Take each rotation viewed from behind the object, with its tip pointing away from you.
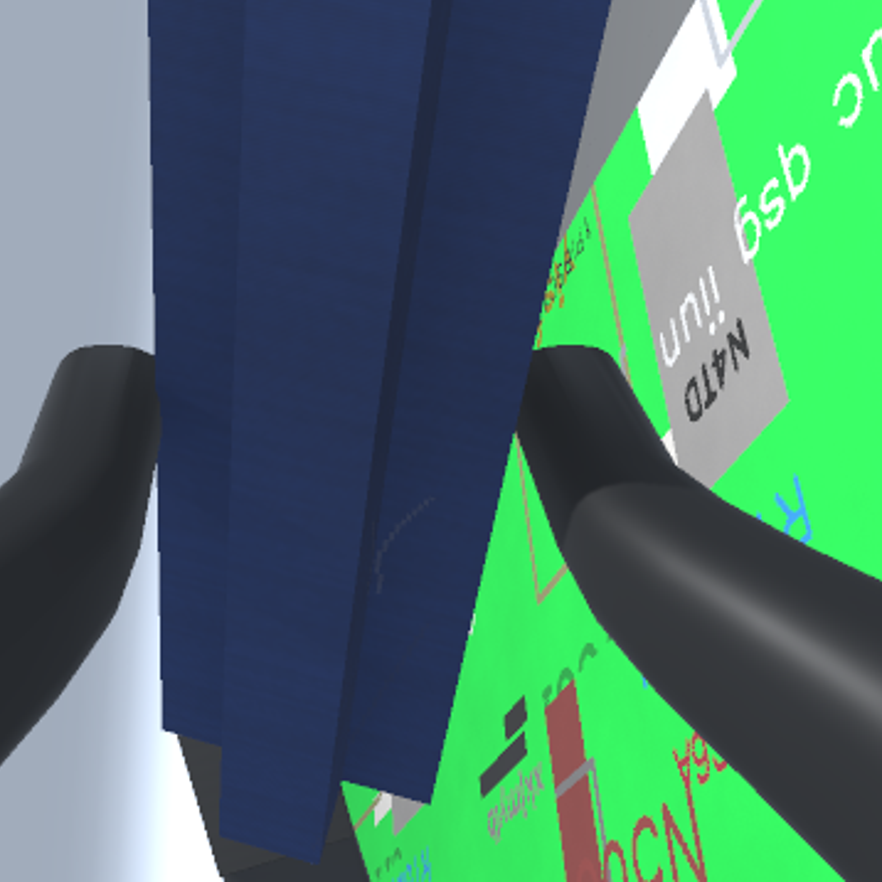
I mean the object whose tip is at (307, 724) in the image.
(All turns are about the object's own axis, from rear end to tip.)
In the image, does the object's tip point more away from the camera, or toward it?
Away
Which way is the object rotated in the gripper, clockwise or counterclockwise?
Clockwise
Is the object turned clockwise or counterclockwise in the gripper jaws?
Clockwise
